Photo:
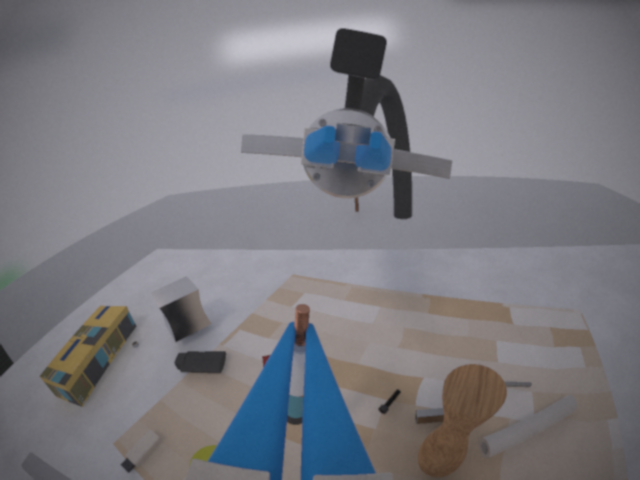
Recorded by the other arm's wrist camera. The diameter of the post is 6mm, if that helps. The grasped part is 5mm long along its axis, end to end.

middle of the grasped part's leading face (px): [351, 142]
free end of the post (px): [302, 308]
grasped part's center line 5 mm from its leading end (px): [353, 125]
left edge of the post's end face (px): [295, 307]
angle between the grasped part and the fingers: 102.0 degrees
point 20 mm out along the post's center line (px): [306, 265]
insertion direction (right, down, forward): [-0.09, 0.90, 0.42]
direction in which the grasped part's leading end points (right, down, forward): [-0.08, 0.88, 0.47]
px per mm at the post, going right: 2.5
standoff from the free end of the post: 0.0652 m
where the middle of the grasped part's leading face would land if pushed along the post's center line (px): [328, 319]

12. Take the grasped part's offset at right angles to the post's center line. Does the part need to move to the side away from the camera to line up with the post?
Yes
